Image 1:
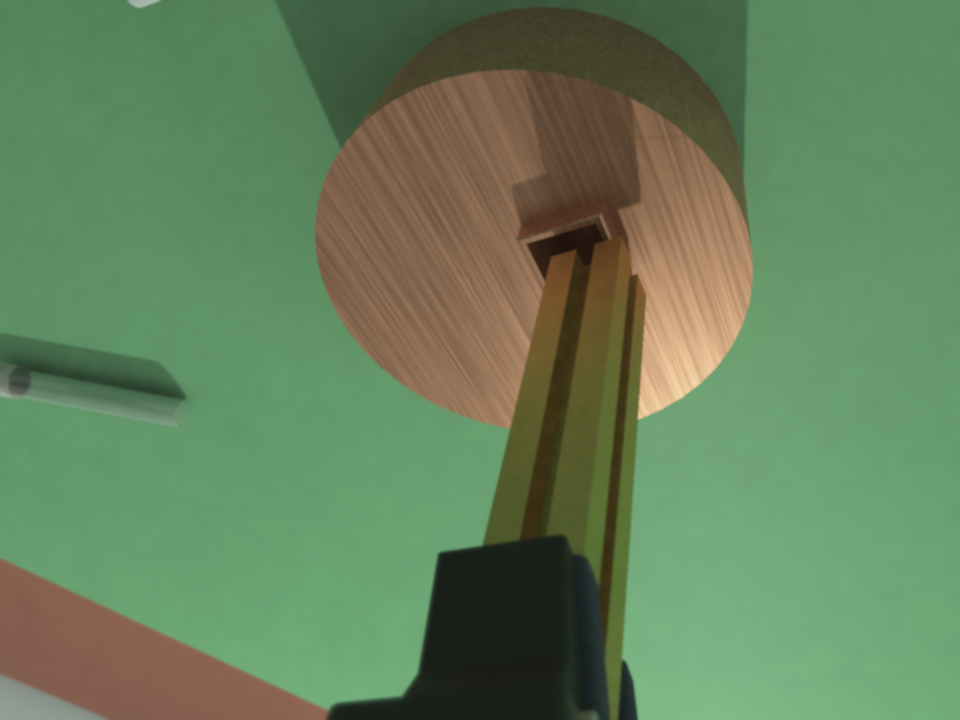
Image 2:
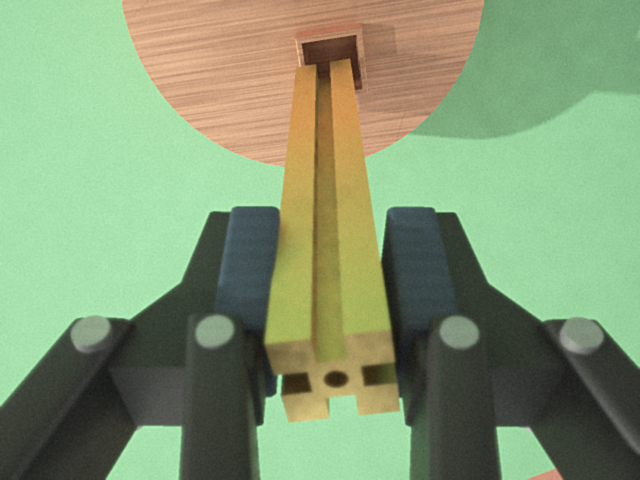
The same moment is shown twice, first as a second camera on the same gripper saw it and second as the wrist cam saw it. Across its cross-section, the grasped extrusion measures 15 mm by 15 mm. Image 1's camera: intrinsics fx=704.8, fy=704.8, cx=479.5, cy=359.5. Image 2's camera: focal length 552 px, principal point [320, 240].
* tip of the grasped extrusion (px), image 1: [598, 275]
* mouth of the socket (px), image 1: [573, 263]
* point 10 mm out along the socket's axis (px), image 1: [568, 292]
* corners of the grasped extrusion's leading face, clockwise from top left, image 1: [551, 256], [621, 236], [646, 294], [578, 311]
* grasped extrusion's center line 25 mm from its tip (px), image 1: [586, 358]
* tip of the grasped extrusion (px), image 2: [327, 89]
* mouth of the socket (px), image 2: [332, 66]
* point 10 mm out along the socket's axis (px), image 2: [333, 78]
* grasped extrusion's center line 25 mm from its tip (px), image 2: [328, 124]
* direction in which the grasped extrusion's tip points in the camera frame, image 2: [0.00, -0.57, 0.82]
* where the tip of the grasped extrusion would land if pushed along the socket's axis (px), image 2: [326, 85]
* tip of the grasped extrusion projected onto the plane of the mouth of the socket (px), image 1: [600, 266]

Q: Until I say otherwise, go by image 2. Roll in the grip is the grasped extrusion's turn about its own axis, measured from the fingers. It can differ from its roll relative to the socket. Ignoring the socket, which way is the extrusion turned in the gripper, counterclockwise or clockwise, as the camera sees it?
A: It's turned counterclockwise in the gripper.

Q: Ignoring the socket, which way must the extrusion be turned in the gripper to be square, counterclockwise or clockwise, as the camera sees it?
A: It must be turned clockwise in the gripper.

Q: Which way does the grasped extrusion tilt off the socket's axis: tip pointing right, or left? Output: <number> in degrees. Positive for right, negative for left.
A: 0

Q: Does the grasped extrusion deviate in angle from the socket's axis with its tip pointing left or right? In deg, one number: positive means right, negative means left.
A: 0

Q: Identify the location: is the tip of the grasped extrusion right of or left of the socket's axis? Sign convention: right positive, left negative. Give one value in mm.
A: -2

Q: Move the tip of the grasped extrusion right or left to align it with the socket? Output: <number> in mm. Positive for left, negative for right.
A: -2

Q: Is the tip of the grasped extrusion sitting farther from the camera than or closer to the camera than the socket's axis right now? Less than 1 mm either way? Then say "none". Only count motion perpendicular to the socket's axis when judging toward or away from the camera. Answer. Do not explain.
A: farther

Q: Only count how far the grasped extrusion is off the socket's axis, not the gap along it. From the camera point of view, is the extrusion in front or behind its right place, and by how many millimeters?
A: Behind, 5 mm
